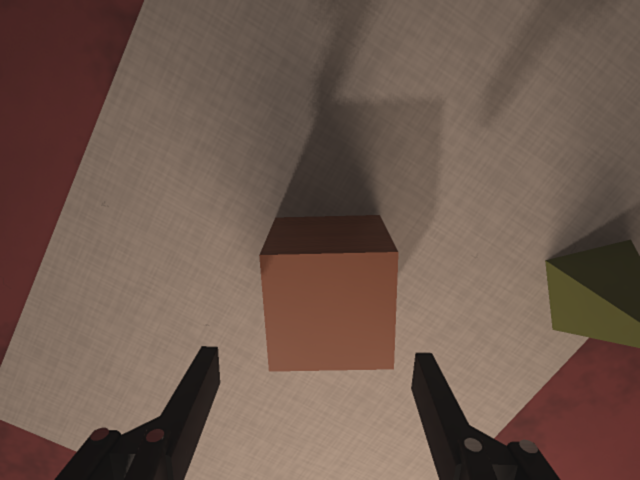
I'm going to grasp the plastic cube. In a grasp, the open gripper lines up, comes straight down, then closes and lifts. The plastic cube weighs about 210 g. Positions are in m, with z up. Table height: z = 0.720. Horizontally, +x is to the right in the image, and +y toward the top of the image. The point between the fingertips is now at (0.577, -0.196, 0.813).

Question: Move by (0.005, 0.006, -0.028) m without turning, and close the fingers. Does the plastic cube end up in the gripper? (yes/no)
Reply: no
